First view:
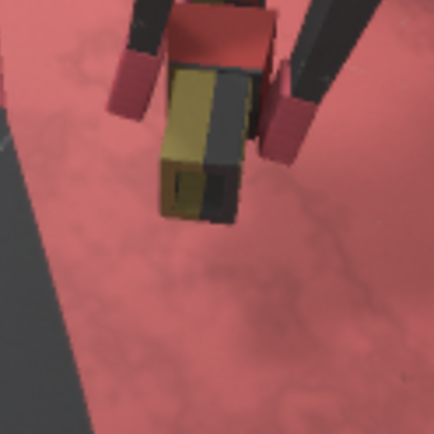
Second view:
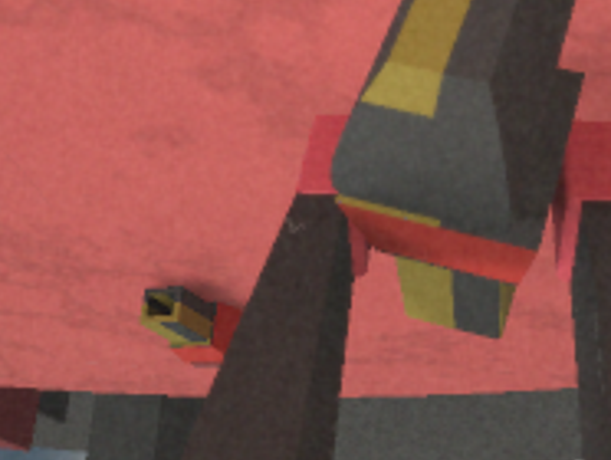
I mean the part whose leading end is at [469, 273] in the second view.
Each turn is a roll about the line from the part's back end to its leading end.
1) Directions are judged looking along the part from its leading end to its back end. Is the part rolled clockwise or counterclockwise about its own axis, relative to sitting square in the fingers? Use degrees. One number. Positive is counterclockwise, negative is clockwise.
15
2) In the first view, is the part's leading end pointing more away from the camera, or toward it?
toward
